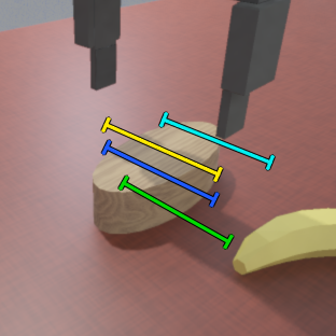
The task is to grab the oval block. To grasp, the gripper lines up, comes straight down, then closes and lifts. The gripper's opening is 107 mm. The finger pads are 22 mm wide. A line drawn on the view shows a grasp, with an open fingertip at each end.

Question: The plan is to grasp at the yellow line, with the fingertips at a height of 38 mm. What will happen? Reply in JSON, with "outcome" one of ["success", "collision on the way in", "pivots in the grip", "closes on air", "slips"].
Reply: {"outcome": "closes on air"}
